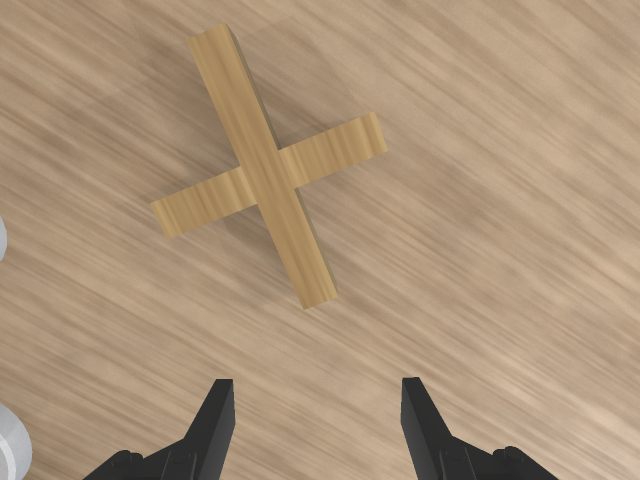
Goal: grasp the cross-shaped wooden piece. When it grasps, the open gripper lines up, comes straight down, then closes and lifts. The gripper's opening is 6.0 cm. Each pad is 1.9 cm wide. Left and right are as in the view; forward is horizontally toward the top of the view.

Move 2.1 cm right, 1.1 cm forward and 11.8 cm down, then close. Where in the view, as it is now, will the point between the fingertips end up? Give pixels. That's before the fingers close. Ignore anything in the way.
(350, 272)

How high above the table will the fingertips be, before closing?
1.6 cm

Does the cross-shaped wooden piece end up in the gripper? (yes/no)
no

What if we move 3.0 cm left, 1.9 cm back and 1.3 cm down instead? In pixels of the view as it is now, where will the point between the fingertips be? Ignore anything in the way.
(243, 423)

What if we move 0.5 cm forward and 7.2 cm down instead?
(317, 309)

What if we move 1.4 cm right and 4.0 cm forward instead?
(358, 297)

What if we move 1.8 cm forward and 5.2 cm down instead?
(317, 300)
